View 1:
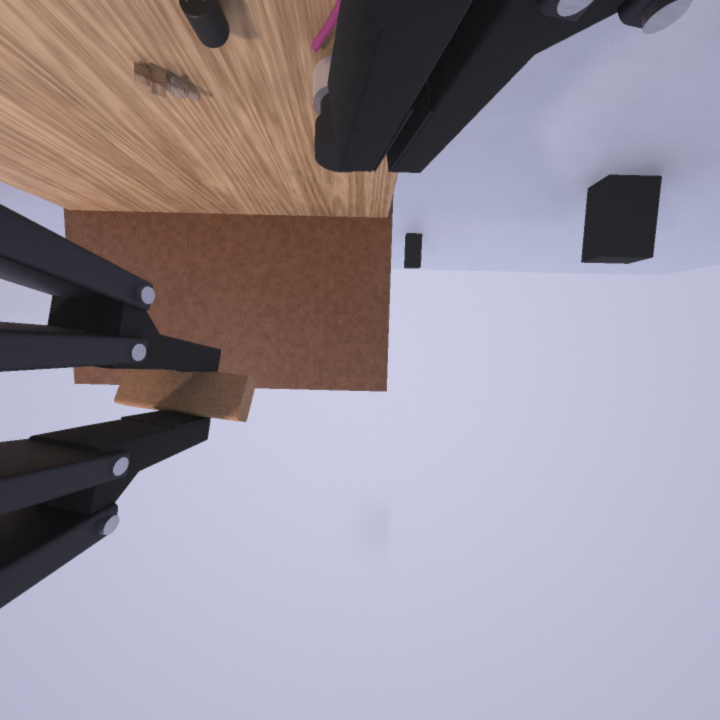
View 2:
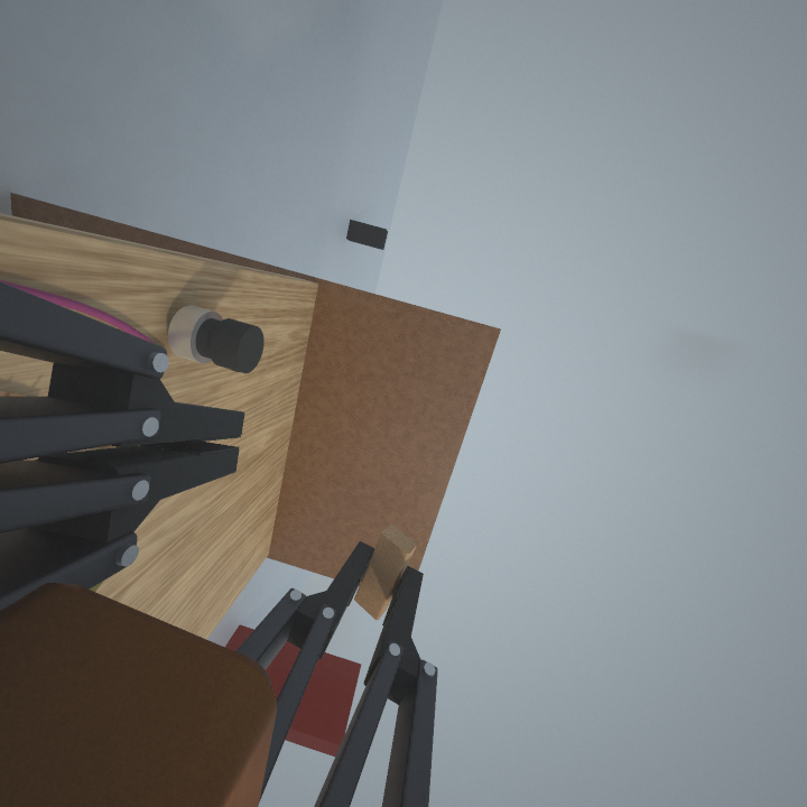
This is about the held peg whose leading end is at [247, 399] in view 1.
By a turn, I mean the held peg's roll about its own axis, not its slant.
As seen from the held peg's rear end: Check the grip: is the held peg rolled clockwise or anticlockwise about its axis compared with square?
anticlockwise

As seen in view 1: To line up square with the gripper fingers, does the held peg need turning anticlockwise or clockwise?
anticlockwise

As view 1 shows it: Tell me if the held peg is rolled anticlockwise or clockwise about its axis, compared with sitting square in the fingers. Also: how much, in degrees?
17° clockwise

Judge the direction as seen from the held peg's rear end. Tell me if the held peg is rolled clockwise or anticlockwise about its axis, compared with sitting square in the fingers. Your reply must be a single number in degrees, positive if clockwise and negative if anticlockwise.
-17
